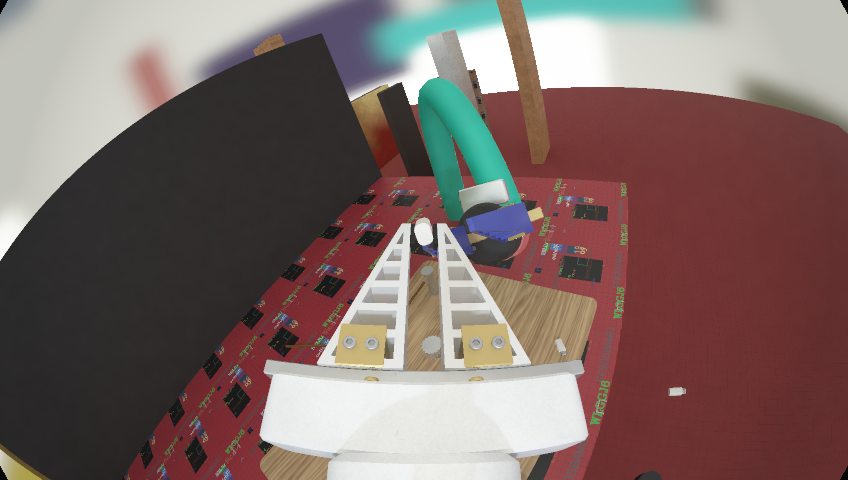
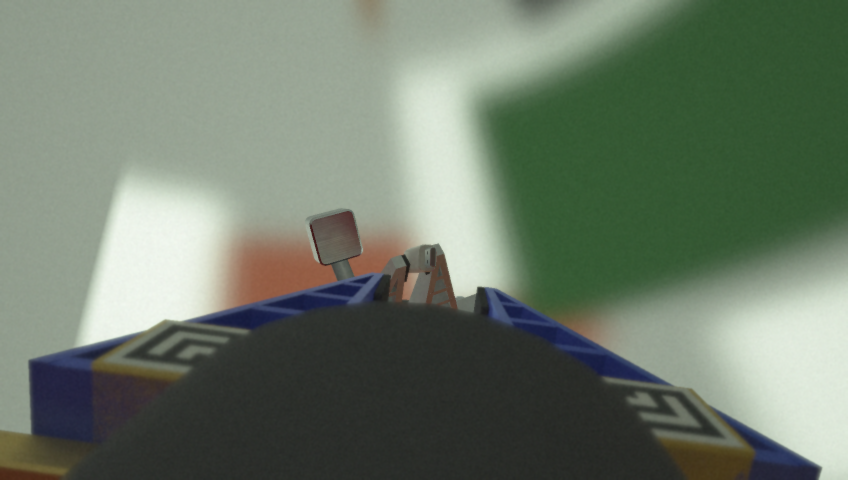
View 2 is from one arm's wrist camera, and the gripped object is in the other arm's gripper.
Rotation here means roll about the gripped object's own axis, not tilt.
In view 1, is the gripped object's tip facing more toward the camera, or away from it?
Away
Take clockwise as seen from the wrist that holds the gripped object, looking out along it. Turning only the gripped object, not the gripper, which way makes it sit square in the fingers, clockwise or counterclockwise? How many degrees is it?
19° clockwise
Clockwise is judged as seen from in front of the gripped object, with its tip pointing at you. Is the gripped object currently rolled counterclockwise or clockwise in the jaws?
Clockwise
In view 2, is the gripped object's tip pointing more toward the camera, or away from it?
Toward
